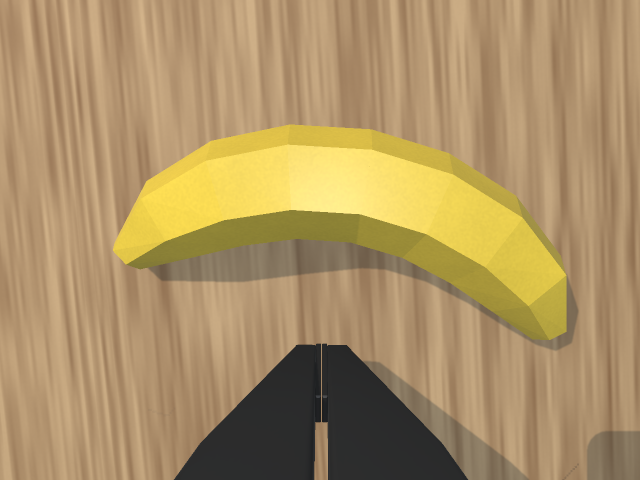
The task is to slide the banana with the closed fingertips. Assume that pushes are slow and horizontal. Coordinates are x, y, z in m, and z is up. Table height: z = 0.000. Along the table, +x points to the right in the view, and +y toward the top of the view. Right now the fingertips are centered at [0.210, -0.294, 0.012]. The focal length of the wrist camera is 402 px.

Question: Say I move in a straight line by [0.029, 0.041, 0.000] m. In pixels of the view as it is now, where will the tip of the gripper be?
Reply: [433, 200]

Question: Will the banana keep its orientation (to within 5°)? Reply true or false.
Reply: false
